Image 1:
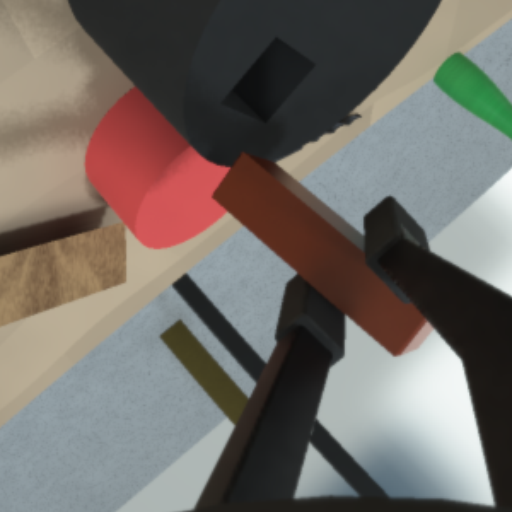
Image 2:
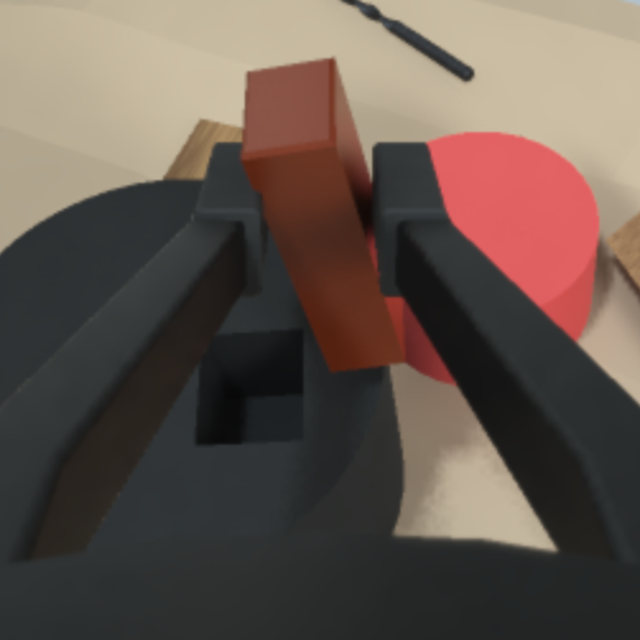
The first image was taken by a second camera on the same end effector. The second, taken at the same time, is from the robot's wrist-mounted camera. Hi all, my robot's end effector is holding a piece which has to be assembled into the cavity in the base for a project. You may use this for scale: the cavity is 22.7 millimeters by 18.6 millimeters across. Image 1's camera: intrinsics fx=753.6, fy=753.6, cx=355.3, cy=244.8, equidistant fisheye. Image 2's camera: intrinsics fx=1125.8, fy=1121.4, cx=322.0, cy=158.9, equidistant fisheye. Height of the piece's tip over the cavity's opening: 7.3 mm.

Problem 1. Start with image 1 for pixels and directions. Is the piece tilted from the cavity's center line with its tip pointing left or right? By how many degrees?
left, 5°
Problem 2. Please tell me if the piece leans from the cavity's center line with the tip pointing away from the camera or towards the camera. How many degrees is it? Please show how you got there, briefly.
If it were straight, the piece would be seen about 65° from end-on
It's seen about 64° from end-on
Its back end leans 65 - 64 = 1° towards the camera, so its tip points away from the camera
=> away, 1°
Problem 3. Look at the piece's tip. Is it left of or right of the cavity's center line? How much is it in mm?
left, 19.9 mm
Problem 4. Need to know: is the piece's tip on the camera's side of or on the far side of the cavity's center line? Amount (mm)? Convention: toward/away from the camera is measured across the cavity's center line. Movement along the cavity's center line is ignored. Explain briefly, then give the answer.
Image 1: tip at (242, 177), cavity at (270, 82)
Image 2: tip at (367, 328), cavity at (250, 386)
Let g be the gap along the axis, d the offset away from image 1's camera, and s the offset to the right in image 1
s ≈ -19.9 mm
In image 1 it looks 10.3 mm out along the axis: 0.88 g + 0.48 d + 0.03 s = 10.3
In image 2 it looks 22.1 mm across the axis (right is positive): 0.5 d - 0.87 s = 22.1
Solving: g = 7.2 mm, d = 9.6 mm
=> far side, 9.6 mm
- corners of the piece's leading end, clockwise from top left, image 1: (240, 153), (269, 162), (243, 199), (212, 193)
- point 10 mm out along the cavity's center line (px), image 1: (299, 110)
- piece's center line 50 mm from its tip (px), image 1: (405, 315)
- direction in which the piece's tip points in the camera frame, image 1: [-0.74, -0.61, 0.28]
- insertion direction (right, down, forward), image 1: [-0.68, -0.68, 0.26]
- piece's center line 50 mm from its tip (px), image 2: (298, 132)
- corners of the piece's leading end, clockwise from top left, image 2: (334, 296), (398, 287), (401, 362), (335, 370)
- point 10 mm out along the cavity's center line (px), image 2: (239, 356)
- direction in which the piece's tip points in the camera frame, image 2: [0.22, 0.65, 0.73]
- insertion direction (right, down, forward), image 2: [0.13, 0.66, 0.74]
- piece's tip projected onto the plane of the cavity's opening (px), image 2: (371, 350)
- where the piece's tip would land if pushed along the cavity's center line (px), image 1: (223, 157)
